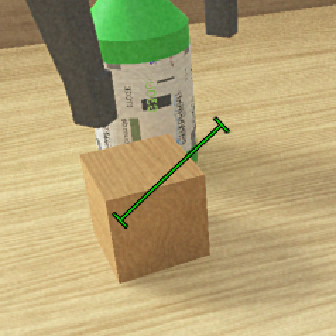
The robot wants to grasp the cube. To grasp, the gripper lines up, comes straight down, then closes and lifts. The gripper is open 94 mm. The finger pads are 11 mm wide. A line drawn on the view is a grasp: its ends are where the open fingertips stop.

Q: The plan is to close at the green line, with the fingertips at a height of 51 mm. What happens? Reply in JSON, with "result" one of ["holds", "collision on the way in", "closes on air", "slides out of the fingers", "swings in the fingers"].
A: {"result": "closes on air"}
